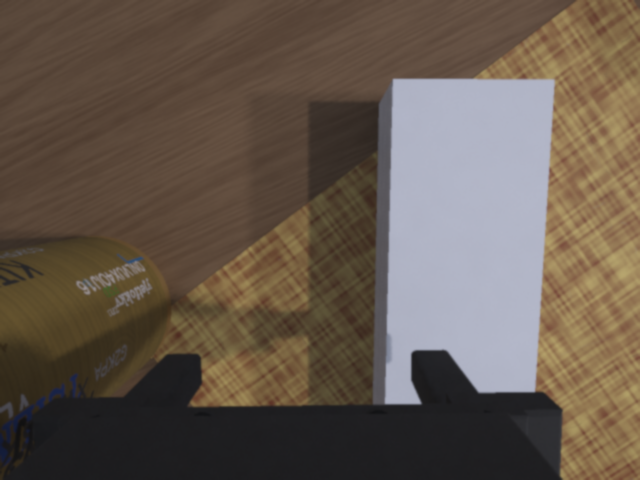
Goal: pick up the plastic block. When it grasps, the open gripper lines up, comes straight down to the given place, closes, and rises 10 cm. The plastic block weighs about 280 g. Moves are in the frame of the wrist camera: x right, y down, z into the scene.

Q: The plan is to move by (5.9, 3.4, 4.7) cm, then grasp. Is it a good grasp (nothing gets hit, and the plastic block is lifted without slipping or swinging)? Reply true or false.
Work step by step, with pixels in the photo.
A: Open fingertips: (369, 416) and (526, 414)
Their height above the table: 1.6 cm
Way in: clear.
The fingers overlap it by 2.4 cm from their tips.
Width at the pads: 5.3 cm
Once gripped, the pads press on it head-on.
Weight: about 280 g
Center of mass: (448, 277), 6.1 cm horizontally from the middle of where it's gripped
The pads can hold that.
Answer: true

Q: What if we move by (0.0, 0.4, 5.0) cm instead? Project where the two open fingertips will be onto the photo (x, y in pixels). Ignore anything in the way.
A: (233, 345) and (386, 342)

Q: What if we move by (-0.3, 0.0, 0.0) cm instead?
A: (190, 370) and (399, 367)
